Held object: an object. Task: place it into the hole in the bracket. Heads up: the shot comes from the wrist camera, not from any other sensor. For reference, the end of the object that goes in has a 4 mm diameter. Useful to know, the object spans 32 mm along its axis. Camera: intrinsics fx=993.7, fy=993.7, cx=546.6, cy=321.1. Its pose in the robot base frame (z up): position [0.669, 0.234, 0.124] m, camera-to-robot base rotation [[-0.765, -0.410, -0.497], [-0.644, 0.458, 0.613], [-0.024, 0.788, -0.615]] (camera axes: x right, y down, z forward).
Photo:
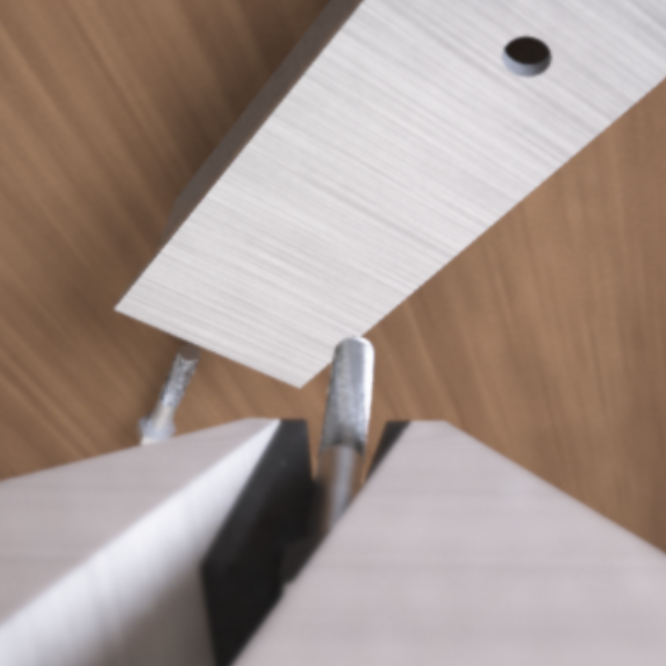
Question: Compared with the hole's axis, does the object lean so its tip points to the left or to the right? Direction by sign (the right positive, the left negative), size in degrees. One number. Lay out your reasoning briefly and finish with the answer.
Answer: Tip at (354, 352)
20 mm back along its center line: (337, 488)
If it were straight, that would be at (321, 539)
The difference has a component of 14.0 px to the right
At about 12.08 px/mm, that's 14.0 / 12.08 = 1.2 mm
Its tail end leans asin(1.2 / 20) = 3° that way, so its tip points to the left
Answer: -3

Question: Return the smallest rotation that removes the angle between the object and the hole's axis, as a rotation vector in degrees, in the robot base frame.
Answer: [-19, -8, 0]

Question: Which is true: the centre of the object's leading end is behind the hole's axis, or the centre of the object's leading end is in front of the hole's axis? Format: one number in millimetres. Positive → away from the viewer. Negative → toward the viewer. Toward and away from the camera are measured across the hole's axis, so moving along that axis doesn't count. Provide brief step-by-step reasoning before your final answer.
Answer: Tip at (354, 352), hole at (526, 57)
Gap along the axis ≈ 28.4 mm
Pushed straight in, it lands at (389, 155)
Its miss has a component of 117.0 px away from the viewer
Scale that way ≈ 7.02 px/mm
Offset = 117.0 / 7.02 = 16.7 mm
Answer: 16.7

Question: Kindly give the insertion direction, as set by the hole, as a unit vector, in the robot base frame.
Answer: [0.00, 0.00, -1.00]

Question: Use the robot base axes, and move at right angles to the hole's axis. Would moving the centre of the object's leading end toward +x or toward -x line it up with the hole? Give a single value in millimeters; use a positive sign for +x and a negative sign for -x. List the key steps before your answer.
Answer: Move to the right ≈ 13.7 mm, along [-0.86, -0.51, 0.00]
Move away from the viewer ≈ -16.7 mm, along [-0.51, 0.86, 0.00]
x: 13.7 × -0.86 + -16.7 × -0.51 = -3.3 mm
Answer: -3.3

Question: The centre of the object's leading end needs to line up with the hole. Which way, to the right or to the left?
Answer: right

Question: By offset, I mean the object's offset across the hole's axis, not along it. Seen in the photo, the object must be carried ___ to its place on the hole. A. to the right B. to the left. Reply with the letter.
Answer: A

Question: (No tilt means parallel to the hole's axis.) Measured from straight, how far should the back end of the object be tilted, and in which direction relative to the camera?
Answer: 21°, away from the camera

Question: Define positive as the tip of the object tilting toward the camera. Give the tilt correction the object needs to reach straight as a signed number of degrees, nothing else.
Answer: 21
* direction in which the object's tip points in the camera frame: [-0.09, -0.53, 0.84]
